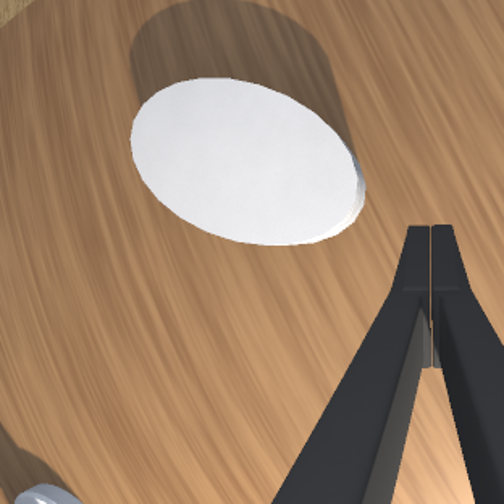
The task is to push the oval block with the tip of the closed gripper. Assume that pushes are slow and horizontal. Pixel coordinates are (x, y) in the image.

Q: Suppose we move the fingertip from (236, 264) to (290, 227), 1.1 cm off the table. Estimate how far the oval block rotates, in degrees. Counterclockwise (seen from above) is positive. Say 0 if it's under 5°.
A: 20
